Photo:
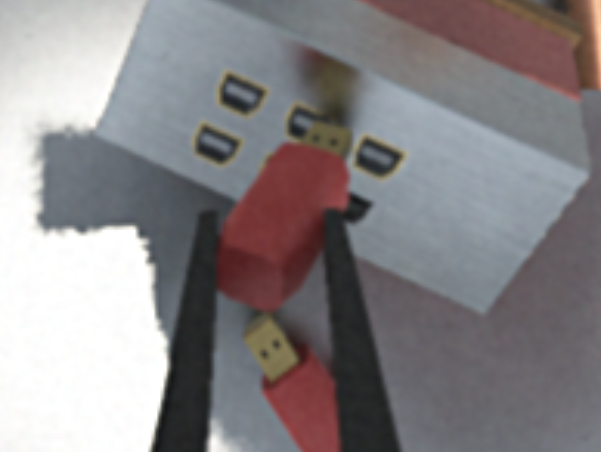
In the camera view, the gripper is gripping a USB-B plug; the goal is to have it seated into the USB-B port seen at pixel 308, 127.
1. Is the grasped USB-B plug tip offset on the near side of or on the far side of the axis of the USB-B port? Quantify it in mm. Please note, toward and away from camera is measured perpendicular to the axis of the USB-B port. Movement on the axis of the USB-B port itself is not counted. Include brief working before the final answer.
Tip at (333, 141), USB-B port at (308, 127)
Gap along the axis ≈ 3.9 mm
Pushed straight in, it lands at (336, 128)
Its miss has a component of 5.3 px to the near side
Scale that way ≈ 4.0 px/mm
Offset = 5.3 / 4.0 = 1.3 mm
Final answer: near side, 1.3 mm
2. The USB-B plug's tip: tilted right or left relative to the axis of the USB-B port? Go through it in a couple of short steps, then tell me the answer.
Tip at (333, 141)
30 mm back along its center line: (274, 235)
If it were straight, that would be at (310, 257)
The difference has a component of 40.0 px left
At about 6.0 px/mm, that's 40.0 / 6.0 = 6.7 mm
Its back end leans asin(6.7 / 30) = 13° that way, so its tip points right
Final answer: right
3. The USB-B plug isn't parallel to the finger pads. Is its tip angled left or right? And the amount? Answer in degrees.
right, 23°
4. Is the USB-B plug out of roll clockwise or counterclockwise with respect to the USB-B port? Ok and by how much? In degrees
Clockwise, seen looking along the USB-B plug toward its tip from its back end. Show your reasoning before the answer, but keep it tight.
Across its tip, its midline runs from (314, 136) to (353, 146)
Matched to the USB-B port, that would run from (316, 129) to (351, 152)
So it's rolled about 22° counterclockwise
Final answer: counterclockwise, 22°
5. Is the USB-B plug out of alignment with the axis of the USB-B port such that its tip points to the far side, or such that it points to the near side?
far side
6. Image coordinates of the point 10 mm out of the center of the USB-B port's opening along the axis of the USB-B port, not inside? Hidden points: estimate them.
(300, 160)
